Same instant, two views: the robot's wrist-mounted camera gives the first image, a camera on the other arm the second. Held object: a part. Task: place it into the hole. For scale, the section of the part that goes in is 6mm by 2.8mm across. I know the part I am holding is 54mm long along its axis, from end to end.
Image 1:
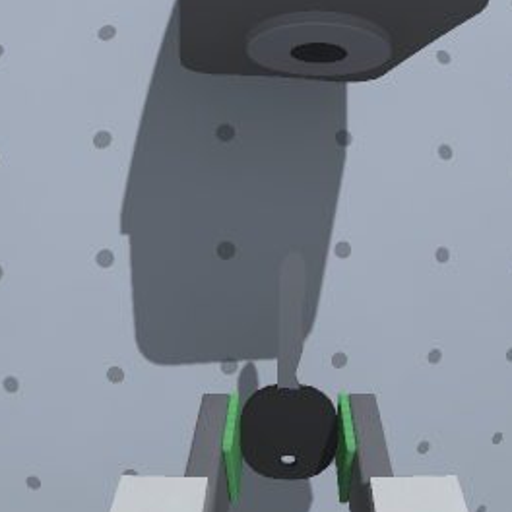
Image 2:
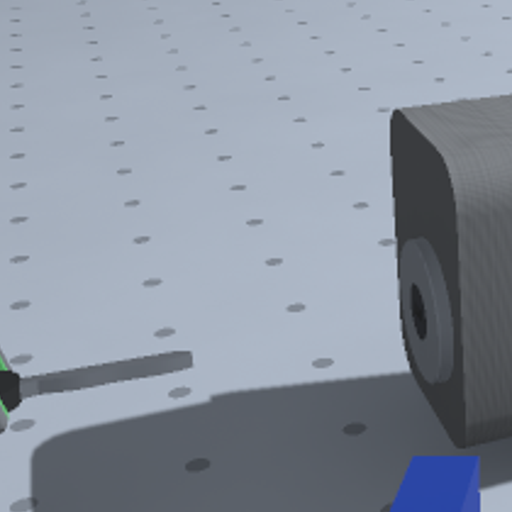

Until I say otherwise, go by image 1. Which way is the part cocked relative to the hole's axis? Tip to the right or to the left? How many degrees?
1 degree right
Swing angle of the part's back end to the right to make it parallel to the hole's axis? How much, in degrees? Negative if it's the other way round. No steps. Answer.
+1
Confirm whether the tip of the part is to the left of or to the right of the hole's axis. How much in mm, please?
4.7 mm left
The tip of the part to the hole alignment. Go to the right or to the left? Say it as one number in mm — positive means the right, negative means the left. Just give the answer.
+4.7
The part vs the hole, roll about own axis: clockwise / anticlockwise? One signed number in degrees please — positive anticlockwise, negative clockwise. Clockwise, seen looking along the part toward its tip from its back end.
+12
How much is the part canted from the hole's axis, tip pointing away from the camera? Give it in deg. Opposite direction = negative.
+1
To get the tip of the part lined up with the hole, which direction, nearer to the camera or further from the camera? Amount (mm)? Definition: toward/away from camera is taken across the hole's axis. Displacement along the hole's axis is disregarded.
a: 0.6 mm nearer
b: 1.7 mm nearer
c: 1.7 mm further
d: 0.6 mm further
b
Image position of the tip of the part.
[294, 250]
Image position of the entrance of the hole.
[318, 53]
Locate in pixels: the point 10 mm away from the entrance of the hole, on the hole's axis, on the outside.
[318, 94]
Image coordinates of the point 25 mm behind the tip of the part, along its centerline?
[291, 362]
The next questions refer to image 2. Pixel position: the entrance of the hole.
[418, 311]
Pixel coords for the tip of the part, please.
[192, 358]
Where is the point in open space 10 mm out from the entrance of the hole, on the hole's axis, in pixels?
[370, 321]
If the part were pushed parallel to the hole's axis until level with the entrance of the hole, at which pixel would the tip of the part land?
[413, 315]
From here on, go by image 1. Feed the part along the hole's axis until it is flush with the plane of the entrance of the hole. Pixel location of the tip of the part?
[296, 55]
